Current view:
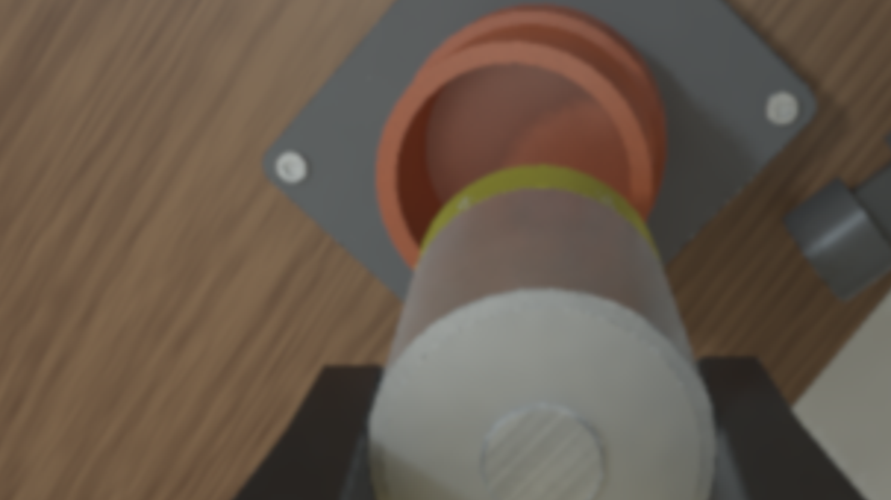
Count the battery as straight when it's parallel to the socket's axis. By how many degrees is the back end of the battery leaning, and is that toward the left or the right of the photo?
6°, toward the right.
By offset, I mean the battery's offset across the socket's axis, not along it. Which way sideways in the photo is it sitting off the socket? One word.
right
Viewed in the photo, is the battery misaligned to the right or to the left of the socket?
Right
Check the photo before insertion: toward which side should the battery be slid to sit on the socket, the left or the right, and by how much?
The left, 6.4 mm
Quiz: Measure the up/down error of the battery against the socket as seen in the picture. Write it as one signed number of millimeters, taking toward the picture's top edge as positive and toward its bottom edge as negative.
-8.4 mm
